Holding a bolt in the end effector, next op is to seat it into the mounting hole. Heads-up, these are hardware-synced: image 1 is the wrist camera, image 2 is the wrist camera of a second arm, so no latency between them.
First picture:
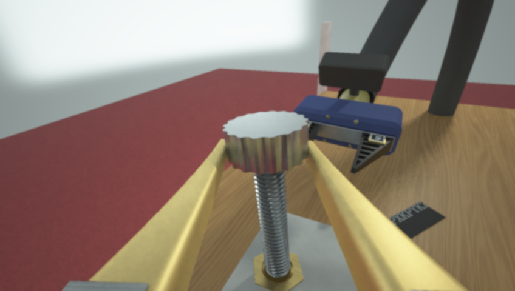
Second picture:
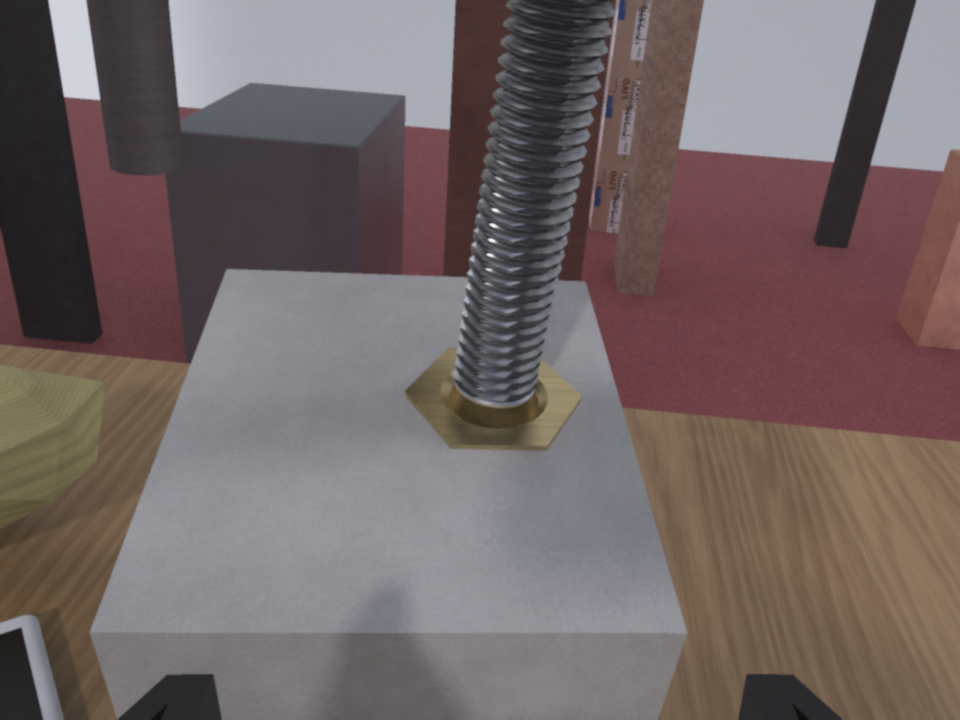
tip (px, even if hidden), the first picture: (277, 266)
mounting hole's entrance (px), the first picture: (277, 267)
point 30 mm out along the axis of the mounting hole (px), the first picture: (277, 239)
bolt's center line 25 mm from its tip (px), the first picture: (275, 242)
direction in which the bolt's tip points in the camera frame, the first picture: [0.10, 0.91, 0.40]
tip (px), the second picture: (493, 384)
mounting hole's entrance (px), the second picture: (494, 393)
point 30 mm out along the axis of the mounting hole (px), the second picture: (505, 284)
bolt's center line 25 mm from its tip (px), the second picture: (510, 292)
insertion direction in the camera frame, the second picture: [-0.07, 0.81, 0.59]
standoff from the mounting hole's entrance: 2 mm
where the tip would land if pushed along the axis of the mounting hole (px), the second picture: (493, 392)
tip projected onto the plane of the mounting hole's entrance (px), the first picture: (277, 268)

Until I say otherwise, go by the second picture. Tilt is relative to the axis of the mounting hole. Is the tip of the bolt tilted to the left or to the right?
The tip is tilted to the left.

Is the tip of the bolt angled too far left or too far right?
Too far left

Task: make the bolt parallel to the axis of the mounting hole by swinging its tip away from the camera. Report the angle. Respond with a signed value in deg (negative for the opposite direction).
2

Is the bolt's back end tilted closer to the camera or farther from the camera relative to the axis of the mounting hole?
farther

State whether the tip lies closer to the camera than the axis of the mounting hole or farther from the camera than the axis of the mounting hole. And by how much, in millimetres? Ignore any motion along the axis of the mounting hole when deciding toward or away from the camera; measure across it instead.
0 mm
